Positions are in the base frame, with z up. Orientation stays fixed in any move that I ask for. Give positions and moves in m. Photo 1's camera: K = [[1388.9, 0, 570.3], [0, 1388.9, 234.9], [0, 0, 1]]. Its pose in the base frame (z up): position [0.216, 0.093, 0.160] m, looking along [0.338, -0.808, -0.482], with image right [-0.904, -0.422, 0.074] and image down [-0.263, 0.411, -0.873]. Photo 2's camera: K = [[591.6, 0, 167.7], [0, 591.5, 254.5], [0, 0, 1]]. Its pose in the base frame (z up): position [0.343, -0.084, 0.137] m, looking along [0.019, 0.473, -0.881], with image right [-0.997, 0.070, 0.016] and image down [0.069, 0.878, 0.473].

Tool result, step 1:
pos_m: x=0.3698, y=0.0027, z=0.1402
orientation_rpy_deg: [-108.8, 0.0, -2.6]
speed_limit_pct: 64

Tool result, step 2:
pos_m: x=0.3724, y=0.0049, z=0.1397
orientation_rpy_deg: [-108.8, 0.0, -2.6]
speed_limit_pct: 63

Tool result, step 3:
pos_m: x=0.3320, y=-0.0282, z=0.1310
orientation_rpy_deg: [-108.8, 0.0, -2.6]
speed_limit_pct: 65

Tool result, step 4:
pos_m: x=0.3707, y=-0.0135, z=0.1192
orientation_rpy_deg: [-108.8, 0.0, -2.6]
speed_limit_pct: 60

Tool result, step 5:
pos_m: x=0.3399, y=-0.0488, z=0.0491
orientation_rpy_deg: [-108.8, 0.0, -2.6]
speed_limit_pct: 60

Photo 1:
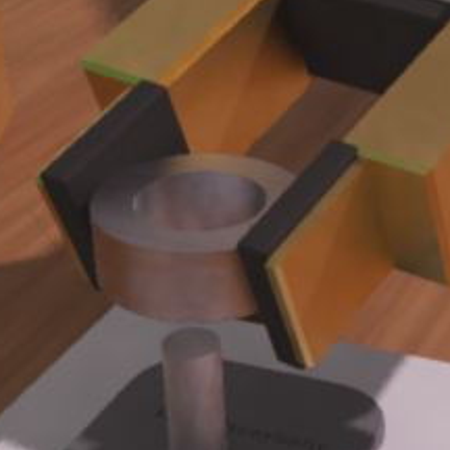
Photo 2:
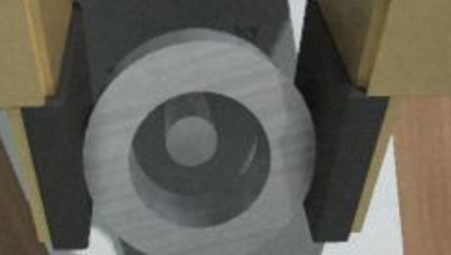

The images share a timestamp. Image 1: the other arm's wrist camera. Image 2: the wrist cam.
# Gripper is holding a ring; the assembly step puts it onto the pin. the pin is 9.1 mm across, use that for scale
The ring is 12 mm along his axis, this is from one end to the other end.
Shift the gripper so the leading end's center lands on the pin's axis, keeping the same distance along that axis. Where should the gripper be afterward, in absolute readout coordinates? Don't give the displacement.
x=0.3400, y=-0.0445, z=0.0491

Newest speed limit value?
60%

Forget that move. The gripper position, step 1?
x=0.3698, y=0.0027, z=0.1402
